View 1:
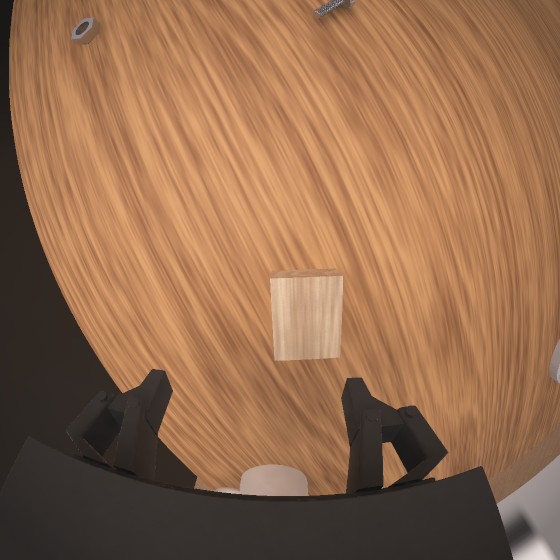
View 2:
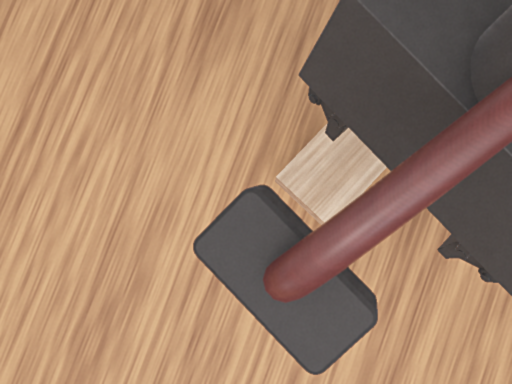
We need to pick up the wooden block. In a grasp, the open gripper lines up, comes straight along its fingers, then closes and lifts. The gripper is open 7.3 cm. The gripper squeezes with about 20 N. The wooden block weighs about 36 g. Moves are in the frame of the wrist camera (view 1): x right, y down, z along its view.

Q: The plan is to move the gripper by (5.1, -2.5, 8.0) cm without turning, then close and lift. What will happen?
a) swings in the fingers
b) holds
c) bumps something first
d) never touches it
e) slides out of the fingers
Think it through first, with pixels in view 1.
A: Open fingertips: (285, 307) and (387, 307)
Their height above the table: 1.0 cm
Way in: a finger hits the wooden block at (284, 329).
Answer: c
